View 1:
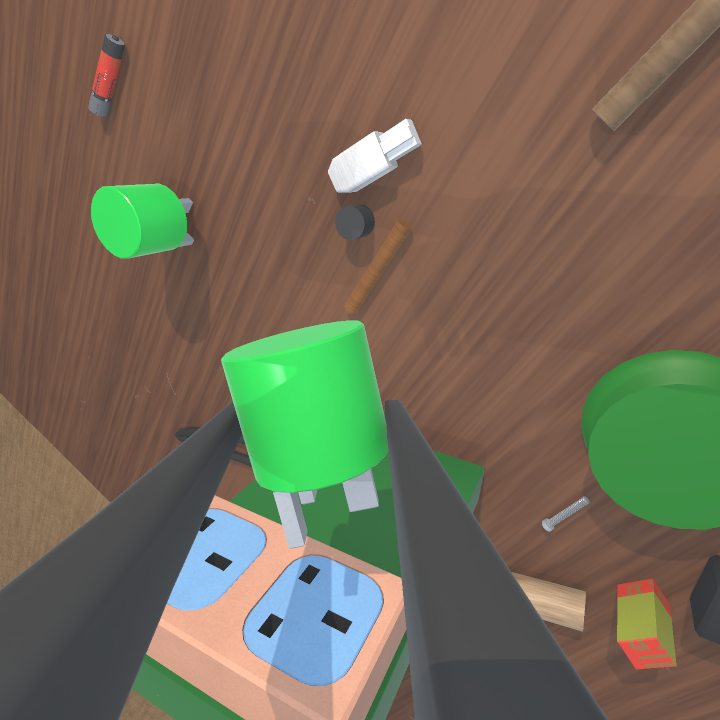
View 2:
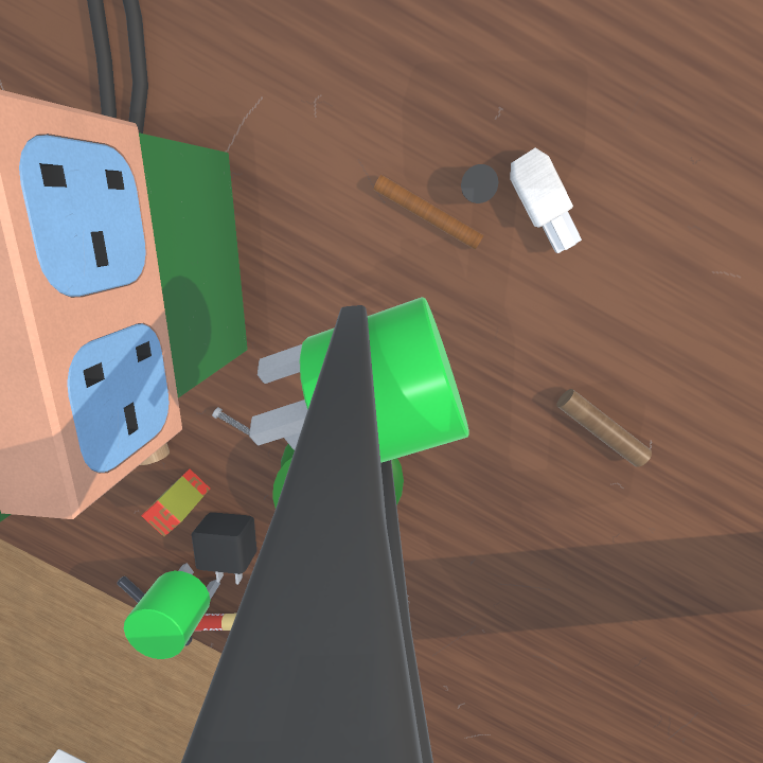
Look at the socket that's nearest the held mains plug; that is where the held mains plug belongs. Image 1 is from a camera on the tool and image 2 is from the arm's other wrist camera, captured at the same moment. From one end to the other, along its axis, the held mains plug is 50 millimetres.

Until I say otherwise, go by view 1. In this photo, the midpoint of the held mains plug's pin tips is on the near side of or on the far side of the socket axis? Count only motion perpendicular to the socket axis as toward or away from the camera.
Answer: near side
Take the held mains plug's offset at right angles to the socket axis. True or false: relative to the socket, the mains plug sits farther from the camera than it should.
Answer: False
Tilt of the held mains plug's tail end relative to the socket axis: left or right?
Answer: left
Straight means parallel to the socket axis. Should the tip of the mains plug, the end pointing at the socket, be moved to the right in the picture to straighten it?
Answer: No
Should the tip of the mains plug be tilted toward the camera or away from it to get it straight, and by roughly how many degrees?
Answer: Away from the camera, 13.4°
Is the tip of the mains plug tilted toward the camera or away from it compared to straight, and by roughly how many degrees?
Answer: Toward the camera, 13.4°
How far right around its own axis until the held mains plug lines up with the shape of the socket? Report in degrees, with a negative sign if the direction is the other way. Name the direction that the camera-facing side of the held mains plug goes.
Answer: -26.7
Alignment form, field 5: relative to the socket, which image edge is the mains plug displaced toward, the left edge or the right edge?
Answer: Right edge
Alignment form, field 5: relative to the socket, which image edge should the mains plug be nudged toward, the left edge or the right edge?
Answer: Left edge
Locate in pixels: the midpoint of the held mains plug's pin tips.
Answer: [338, 511]
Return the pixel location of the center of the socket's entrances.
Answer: [316, 611]
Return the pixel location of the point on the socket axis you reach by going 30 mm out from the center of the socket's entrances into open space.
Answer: [317, 539]
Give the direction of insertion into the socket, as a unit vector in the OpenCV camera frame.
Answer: [-0.06, 0.91, 0.41]
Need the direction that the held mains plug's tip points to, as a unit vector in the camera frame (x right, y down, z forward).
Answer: [0.22, 0.96, 0.20]
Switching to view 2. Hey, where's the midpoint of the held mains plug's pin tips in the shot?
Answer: [274, 421]
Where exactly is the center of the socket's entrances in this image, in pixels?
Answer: [126, 394]
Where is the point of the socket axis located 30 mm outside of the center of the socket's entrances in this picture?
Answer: [227, 399]
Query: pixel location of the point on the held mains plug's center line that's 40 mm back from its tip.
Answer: [411, 377]
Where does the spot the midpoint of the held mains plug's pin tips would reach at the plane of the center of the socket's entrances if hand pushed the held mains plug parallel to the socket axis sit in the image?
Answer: [130, 414]
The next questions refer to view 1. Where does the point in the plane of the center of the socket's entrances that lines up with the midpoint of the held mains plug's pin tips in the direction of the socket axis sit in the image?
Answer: [333, 619]
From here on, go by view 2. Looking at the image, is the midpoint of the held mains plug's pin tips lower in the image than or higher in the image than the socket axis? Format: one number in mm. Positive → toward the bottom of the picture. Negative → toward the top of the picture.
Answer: 5.5
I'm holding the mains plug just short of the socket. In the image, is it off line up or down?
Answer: down
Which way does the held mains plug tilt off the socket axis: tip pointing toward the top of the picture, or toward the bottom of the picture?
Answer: down
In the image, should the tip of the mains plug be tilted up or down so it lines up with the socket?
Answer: up
